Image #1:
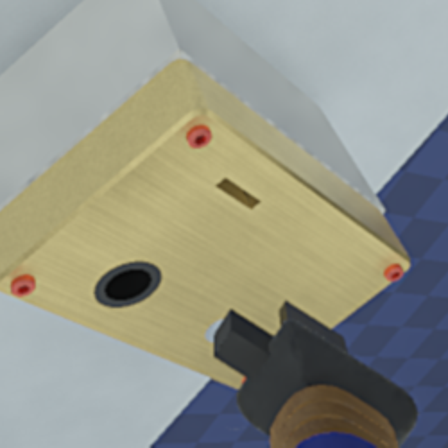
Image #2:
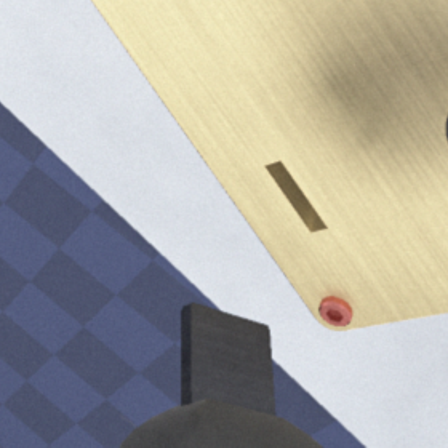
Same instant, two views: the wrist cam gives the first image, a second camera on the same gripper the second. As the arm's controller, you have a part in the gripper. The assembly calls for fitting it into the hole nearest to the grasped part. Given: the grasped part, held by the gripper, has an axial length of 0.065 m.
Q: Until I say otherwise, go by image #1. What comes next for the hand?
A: Swing the part's tail end 9 degrees right and 29 degrees away from the camera, pivoting on its tip. Roll it 16 degrees clockwise, as seen from its tail end. Shift the part 3.3 mm left and 2.6 mm toward the camera. Then guide it straight in.
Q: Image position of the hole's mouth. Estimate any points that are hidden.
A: (238, 193)
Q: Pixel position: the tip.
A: (311, 322)
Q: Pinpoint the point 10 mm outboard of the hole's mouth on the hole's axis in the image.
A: (254, 231)
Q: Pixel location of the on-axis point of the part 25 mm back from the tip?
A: (331, 432)
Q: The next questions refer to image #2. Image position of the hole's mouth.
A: (296, 197)
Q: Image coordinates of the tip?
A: (226, 315)
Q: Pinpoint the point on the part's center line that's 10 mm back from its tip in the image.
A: (228, 394)
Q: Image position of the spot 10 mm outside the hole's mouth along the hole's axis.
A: (283, 236)
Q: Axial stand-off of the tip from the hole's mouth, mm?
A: 30.1 mm
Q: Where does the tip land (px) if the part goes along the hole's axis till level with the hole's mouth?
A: (273, 182)
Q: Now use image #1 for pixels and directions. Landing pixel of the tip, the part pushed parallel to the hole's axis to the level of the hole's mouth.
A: (254, 194)
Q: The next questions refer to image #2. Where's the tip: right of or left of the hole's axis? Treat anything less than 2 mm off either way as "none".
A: left
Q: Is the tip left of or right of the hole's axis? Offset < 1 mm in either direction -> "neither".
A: left
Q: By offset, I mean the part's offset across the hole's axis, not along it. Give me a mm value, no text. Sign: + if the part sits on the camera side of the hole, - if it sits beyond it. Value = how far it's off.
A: 1.0
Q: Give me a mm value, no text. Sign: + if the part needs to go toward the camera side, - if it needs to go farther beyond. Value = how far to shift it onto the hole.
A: -1.0
